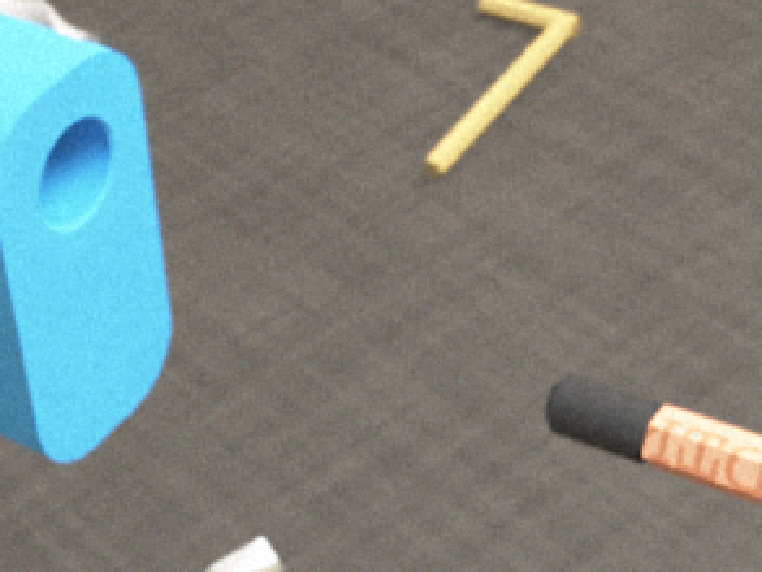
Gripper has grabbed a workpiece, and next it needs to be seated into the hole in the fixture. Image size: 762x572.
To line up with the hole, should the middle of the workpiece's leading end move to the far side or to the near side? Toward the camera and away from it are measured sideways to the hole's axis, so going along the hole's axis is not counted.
Near side

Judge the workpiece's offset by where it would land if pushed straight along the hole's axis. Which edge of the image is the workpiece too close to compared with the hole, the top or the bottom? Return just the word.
bottom

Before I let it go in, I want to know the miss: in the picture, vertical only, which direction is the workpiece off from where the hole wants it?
Down

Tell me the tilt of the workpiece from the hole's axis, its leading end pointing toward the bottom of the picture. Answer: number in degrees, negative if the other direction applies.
2

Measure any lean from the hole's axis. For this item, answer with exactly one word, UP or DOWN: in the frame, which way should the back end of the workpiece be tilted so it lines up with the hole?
DOWN

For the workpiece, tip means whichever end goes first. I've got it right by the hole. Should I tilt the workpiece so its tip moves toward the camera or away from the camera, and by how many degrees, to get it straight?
Tip toward the camera, 4°

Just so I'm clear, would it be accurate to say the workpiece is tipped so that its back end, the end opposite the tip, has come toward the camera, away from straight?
Yes

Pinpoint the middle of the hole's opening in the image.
[77, 174]

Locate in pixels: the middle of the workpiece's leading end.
[557, 401]

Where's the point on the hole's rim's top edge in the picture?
[98, 121]

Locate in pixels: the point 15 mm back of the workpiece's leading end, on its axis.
[672, 440]

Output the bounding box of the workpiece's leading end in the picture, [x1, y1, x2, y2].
[545, 378, 569, 423]

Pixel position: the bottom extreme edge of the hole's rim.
[57, 227]

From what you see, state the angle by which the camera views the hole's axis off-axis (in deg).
56°

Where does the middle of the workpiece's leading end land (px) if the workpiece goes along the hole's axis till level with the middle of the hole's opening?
[163, 245]

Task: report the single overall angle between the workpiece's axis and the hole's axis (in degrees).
5°
